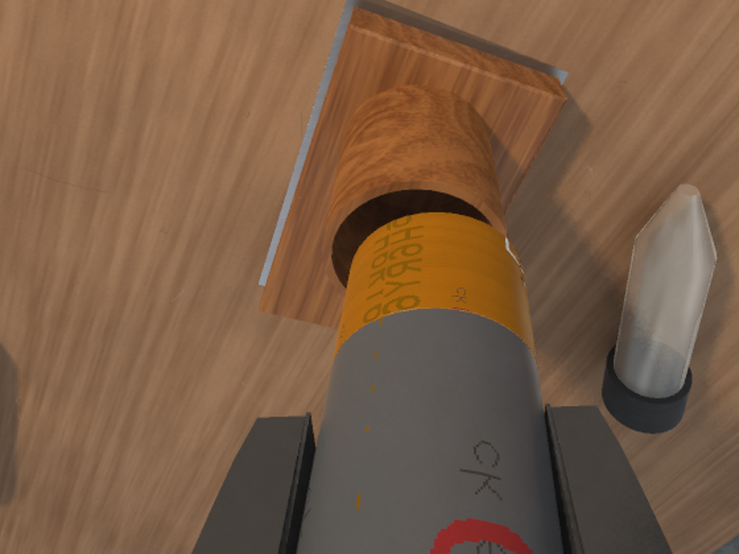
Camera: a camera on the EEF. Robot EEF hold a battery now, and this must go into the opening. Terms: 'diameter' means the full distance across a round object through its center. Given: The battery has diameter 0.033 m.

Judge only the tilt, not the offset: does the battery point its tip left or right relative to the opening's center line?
Right
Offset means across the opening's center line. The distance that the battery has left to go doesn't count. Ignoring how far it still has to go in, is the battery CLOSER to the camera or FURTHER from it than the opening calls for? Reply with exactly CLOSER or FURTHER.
CLOSER
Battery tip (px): (437, 279)
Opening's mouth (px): (416, 257)
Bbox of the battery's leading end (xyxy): [350, 210, 523, 339]
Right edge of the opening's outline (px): (499, 255)
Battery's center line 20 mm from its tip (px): (435, 365)
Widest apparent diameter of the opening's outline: 168 px
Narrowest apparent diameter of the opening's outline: 126 px
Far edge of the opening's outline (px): (418, 316)
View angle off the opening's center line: 41.9°
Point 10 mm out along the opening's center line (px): (416, 292)
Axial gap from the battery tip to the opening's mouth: 9.5 mm
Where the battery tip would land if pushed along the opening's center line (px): (436, 246)
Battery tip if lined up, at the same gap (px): (416, 290)
